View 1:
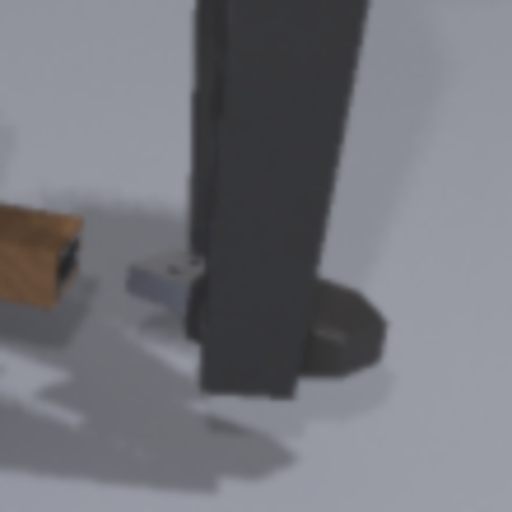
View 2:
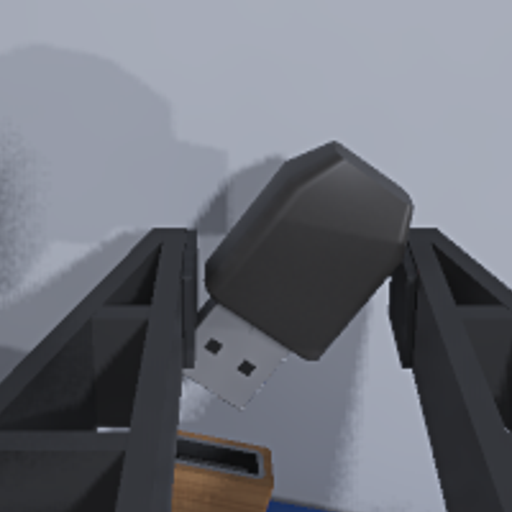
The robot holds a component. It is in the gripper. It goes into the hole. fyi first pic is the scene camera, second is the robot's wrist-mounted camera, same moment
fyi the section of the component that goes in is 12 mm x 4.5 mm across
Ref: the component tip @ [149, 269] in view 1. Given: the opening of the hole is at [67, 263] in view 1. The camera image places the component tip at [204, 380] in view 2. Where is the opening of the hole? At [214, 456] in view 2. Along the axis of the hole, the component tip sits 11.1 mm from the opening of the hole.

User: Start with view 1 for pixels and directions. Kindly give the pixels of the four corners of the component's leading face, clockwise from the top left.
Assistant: [128, 263], [174, 246], [170, 275], [123, 292]
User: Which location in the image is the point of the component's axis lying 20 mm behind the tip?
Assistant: [266, 313]
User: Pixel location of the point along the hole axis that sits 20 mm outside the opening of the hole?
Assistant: [204, 288]
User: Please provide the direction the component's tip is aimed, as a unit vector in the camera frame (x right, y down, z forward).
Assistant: [-0.77, -0.24, 0.59]
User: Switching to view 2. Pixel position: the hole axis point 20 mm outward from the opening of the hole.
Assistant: [252, 330]
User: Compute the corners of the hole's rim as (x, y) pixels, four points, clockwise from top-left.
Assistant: [171, 437], [257, 454], [258, 475], [170, 458]
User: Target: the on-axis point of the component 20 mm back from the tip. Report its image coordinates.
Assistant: [296, 268]
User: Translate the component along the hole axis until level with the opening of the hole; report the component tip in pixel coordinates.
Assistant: [184, 448]
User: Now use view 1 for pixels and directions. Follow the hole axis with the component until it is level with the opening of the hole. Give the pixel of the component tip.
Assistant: [74, 255]
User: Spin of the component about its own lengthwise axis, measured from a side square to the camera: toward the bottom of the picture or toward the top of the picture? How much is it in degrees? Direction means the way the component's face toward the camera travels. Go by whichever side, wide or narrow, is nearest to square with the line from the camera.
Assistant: down, 23 degrees
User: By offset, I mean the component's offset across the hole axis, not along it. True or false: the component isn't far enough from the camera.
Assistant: False
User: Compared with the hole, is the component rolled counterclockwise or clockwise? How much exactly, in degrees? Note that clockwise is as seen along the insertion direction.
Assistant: clockwise, 2 degrees
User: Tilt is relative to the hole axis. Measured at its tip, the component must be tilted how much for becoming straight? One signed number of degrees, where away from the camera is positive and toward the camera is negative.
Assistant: -20°
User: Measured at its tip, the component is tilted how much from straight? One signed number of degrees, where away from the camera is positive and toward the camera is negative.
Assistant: +20°
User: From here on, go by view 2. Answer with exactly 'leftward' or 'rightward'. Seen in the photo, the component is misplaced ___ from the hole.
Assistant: leftward
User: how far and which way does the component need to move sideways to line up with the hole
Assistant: 4 mm right
